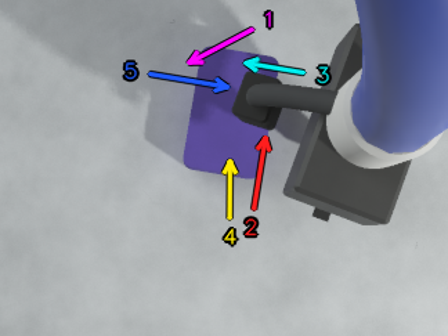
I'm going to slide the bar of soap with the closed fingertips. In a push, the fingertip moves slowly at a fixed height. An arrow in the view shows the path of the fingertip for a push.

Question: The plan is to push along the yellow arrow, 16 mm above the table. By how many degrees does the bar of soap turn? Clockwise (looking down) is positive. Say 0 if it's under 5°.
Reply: 0
